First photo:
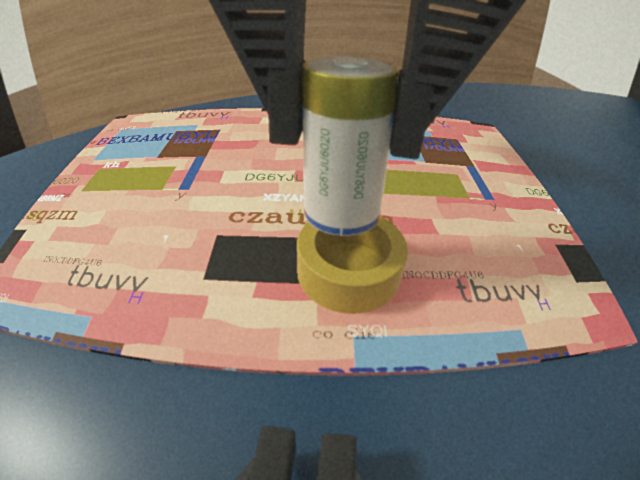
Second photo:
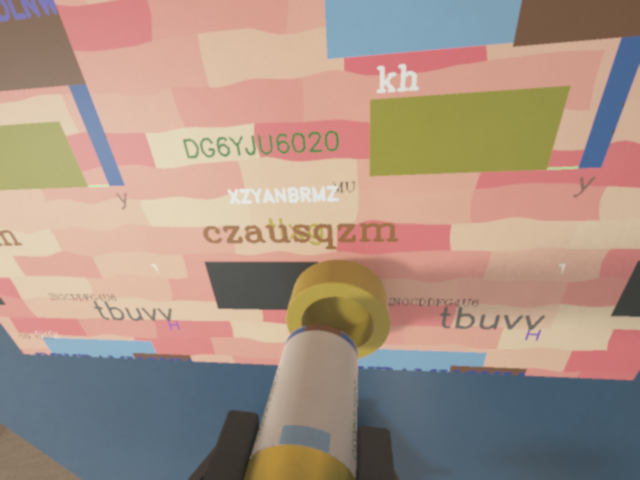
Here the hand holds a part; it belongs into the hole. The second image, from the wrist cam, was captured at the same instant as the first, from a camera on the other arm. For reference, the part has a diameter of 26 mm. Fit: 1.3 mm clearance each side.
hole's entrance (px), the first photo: (353, 242)
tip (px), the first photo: (342, 211)
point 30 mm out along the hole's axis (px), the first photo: (361, 172)
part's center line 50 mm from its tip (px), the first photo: (350, 65)
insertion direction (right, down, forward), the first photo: [-0.03, 0.74, 0.67]
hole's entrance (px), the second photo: (337, 325)
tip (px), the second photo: (321, 352)
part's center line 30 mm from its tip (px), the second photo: (307, 440)
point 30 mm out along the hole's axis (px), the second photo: (331, 396)
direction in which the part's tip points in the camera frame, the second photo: [0.13, -0.44, 0.89]
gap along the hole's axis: 14 mm
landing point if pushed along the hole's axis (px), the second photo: (324, 324)
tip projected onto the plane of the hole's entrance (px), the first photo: (339, 241)

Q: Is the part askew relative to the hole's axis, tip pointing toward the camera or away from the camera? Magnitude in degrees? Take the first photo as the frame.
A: toward, 2°

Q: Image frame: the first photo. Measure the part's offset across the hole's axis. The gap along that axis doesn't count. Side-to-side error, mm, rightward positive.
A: -5 mm

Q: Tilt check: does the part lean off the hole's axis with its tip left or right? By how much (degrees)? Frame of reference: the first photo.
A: right, 1°
